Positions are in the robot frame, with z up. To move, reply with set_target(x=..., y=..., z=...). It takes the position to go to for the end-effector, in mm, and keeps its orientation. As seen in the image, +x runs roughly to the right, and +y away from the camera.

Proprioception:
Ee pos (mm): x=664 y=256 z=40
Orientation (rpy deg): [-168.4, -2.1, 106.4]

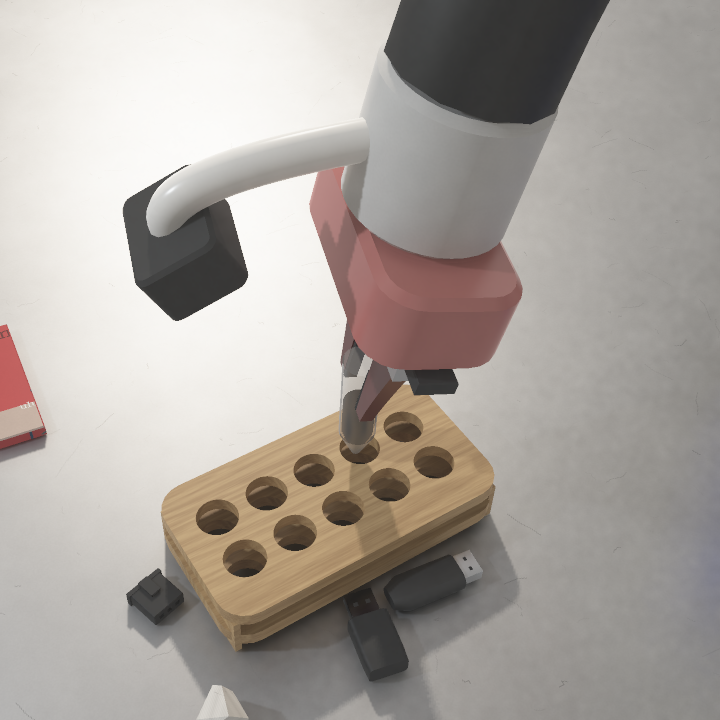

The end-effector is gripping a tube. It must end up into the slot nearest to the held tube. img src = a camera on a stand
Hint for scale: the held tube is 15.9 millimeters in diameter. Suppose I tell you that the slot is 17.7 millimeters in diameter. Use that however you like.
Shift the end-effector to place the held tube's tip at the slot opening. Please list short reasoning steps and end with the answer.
Now at x=664 y=256 z=40
Move by x=2 y=2 z=-1
x: 664 + 2 = 666
y: 256 + 2 = 258
z: 40 - 1 = 39
Answer: set_target(x=666, y=258, z=39)
